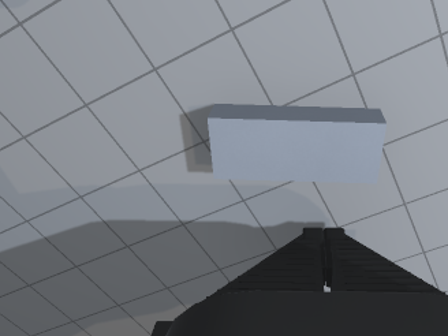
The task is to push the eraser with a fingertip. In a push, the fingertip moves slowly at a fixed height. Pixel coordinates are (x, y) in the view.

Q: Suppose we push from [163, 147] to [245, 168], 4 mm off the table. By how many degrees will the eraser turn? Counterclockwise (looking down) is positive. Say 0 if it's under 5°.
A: 12
